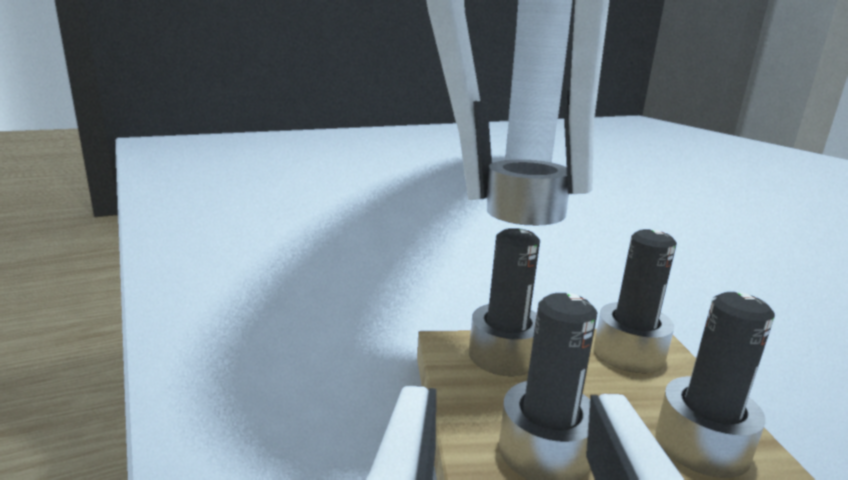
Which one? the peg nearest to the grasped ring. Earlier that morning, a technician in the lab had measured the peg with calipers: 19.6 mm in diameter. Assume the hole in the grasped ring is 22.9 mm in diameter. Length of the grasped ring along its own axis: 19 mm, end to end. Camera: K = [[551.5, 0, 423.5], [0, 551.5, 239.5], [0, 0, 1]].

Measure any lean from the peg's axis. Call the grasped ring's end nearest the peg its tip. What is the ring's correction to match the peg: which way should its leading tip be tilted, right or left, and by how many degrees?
Left, 2 degrees
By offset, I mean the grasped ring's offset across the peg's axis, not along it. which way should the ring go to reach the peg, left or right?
left
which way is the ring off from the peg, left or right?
right
